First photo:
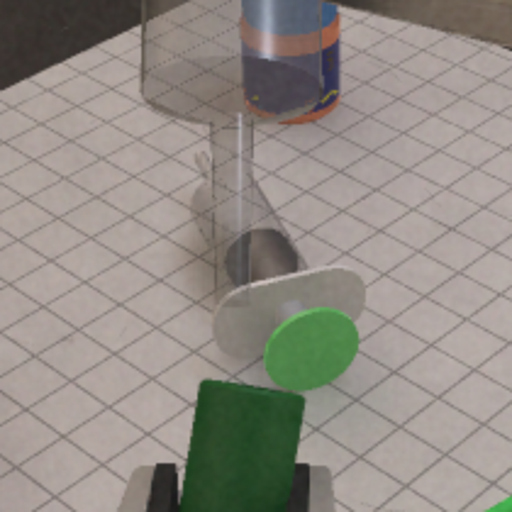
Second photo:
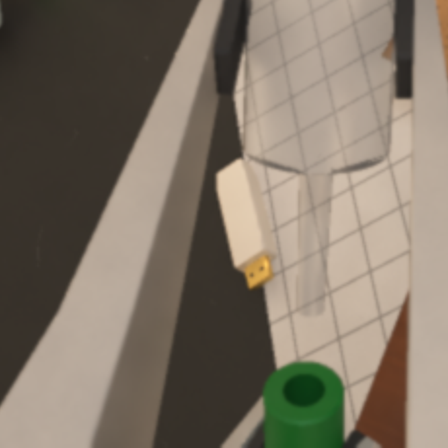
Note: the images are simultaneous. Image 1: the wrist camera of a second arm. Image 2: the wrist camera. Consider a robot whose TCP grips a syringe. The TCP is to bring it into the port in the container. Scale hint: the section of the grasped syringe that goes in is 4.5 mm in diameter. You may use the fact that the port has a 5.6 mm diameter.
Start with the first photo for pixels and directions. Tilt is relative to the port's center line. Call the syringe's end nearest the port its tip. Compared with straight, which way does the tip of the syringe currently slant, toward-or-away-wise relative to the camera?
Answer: Toward the camera
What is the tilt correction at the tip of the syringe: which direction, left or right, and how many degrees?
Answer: Left, 9°
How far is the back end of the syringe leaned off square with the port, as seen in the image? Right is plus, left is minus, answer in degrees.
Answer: -9°
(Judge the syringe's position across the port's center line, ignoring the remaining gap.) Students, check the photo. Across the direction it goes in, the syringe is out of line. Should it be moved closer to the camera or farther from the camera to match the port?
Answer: Closer
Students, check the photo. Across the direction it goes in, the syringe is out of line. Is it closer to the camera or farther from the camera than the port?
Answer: Farther
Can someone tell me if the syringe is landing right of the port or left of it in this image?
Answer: It's landing left of it.
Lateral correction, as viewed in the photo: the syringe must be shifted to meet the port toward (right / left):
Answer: Right
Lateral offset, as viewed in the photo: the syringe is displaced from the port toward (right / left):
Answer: Left
